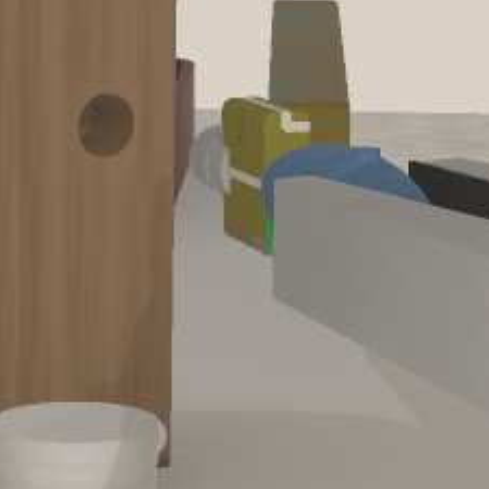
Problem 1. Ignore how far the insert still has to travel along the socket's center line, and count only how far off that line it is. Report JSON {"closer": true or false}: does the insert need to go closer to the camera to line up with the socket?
{"closer": true}

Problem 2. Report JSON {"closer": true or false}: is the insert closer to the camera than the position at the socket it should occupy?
{"closer": false}

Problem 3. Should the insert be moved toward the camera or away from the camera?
toward the camera

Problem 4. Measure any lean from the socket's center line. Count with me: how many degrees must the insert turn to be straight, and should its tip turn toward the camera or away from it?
15 degrees, toward the camera.

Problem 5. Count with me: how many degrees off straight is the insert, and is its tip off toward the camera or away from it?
15 degrees, away from the camera.

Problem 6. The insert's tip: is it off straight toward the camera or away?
Away, by 15°.
